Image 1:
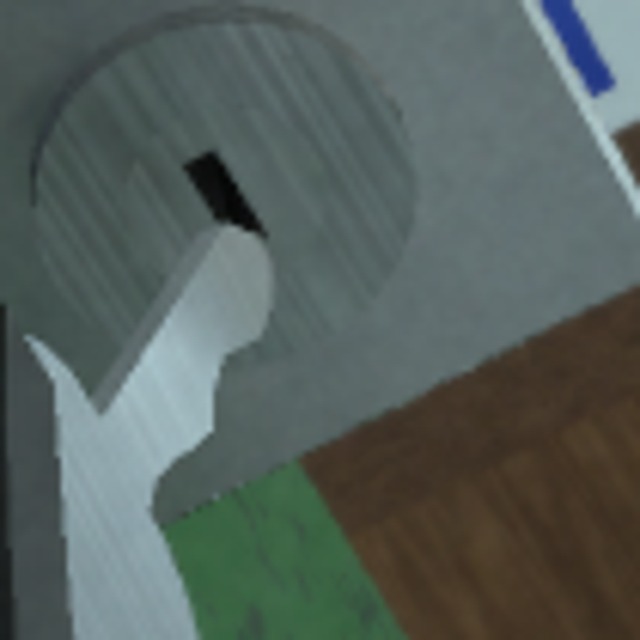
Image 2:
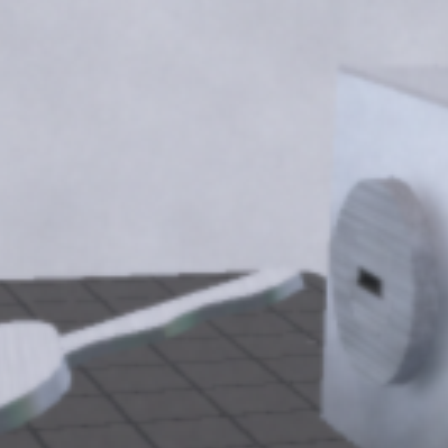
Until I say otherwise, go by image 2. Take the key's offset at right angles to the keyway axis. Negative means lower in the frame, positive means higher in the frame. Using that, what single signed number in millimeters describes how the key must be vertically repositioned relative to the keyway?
-1 mm

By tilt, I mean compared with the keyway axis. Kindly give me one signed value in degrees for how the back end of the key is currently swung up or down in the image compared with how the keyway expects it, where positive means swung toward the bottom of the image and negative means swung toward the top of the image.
+15.8°

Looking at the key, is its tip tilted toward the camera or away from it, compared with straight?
toward
